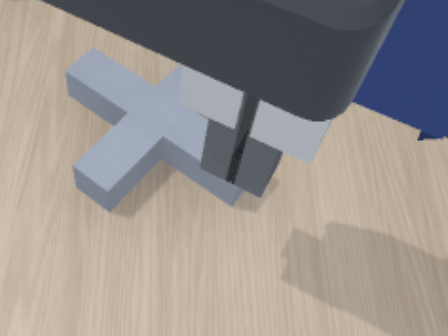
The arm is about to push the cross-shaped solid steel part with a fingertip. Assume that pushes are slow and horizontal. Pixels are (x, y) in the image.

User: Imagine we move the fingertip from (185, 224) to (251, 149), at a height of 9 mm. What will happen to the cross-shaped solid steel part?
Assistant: It slides, and turns counterclockwise by about 30° (seen from above).
